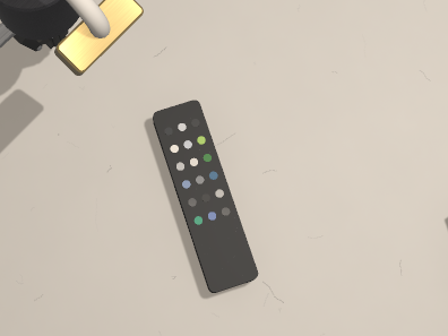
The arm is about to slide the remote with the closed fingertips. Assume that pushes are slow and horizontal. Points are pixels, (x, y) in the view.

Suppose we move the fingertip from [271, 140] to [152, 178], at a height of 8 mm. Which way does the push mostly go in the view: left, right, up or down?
left

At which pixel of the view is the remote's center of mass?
[204, 195]

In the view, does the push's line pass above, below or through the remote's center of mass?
Above it

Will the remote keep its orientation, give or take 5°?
No.
